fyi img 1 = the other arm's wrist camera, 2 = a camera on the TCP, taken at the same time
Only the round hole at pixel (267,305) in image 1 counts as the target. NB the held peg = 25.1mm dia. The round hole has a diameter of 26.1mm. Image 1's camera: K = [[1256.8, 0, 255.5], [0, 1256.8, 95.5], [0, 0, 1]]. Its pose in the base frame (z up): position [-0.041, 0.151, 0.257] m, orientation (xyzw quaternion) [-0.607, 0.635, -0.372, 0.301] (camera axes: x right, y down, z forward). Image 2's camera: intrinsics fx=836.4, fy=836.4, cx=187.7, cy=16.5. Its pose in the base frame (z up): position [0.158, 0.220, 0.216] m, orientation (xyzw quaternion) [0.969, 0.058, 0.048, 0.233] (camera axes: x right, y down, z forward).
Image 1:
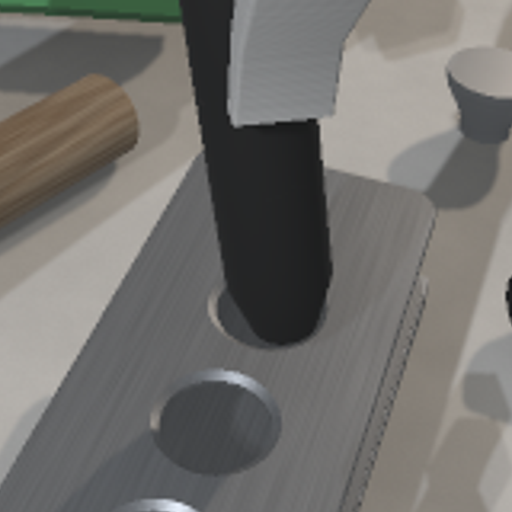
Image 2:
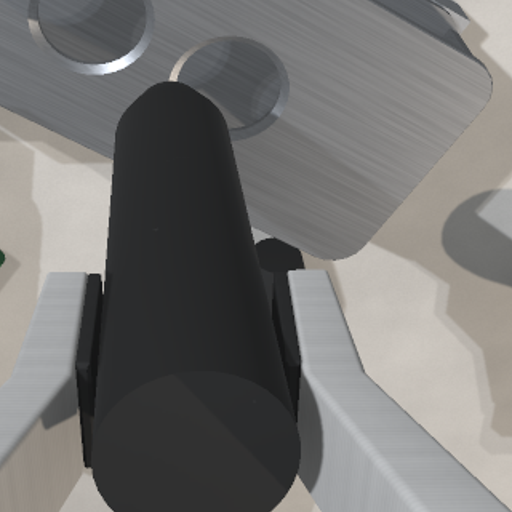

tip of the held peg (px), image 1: (284, 319)
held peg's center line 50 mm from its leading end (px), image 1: (263, 156)
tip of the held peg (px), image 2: (170, 113)
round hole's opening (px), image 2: (228, 90)
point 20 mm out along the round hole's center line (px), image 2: (233, 135)
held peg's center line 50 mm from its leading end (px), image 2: (178, 224)
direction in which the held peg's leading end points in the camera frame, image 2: [-0.05, -0.29, 0.96]
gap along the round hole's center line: 10 mm
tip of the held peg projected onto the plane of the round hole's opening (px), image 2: (170, 91)
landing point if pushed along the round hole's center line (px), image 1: (281, 348)
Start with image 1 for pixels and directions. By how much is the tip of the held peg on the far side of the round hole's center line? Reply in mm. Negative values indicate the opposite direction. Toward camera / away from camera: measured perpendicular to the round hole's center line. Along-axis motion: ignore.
-14
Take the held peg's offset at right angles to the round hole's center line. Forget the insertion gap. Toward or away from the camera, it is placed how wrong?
Too much toward the camera
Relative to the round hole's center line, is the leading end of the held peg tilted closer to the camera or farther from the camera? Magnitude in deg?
0°
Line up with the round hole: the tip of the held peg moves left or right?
left
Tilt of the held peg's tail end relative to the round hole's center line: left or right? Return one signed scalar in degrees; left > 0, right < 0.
9
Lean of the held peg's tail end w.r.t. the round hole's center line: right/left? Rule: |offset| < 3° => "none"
left
